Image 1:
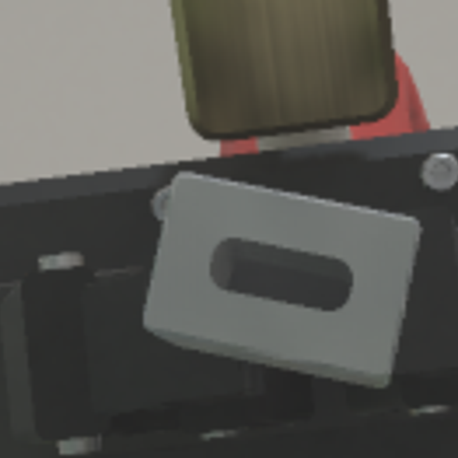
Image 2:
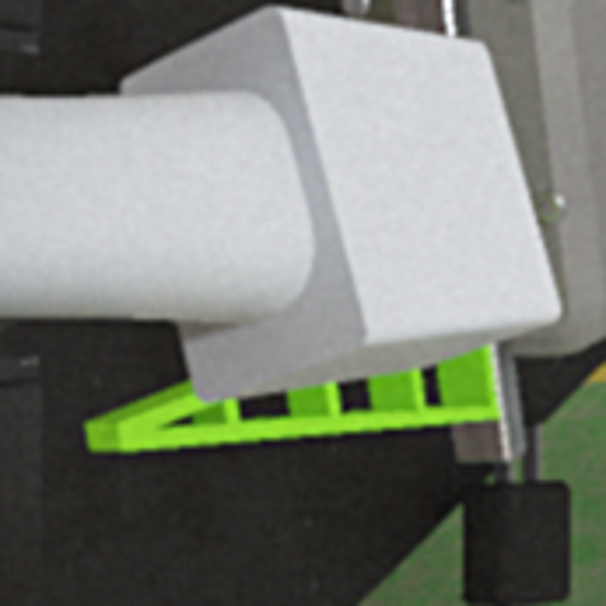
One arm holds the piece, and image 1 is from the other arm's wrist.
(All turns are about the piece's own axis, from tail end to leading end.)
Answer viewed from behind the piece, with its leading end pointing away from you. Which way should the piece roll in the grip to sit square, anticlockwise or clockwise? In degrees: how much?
18.6° clockwise
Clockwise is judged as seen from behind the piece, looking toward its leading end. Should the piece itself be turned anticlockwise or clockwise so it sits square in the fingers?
Clockwise
